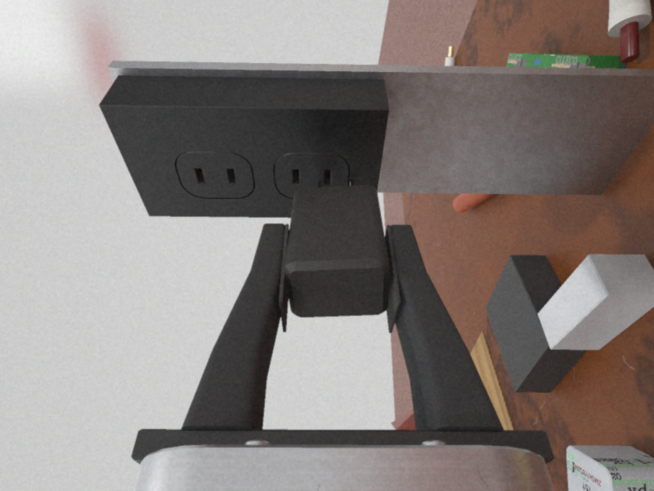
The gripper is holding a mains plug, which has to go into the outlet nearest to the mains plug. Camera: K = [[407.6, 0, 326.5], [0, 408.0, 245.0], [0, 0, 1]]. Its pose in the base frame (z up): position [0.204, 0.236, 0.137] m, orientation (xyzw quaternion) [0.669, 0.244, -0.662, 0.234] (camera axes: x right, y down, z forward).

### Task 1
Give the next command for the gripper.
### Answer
Tilt the mains plug's tail end 11° farther from the camera, pivoting on its tip. Roll it 5° clockwise, as seen from its tail end. Move the mains plug 9.8 mm left and 2.2 mm closer to the camera. Then push it straight in.
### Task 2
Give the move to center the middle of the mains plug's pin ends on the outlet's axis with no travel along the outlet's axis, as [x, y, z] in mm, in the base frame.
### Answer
[0.4, 2.1, 9.9]
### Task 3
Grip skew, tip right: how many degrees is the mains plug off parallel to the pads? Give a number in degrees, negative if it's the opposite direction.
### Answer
1
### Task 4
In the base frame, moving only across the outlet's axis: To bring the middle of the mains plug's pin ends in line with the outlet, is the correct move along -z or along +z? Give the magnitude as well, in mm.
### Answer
9.9 mm +z
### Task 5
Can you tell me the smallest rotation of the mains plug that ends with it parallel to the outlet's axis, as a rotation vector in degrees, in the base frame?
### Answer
[0, 1, -11]
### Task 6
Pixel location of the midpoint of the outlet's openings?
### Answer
[311, 177]
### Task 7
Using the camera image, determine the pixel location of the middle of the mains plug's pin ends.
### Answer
[336, 186]
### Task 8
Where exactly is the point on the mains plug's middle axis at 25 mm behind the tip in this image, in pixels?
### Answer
[336, 222]
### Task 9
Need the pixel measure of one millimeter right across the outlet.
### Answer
2.5
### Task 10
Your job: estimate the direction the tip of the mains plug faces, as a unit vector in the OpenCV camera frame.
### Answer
[0.01, -0.63, 0.78]
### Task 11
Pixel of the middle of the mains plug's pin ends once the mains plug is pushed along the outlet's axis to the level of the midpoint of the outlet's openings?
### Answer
[336, 181]
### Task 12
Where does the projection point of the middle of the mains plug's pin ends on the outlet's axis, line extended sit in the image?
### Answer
[311, 181]
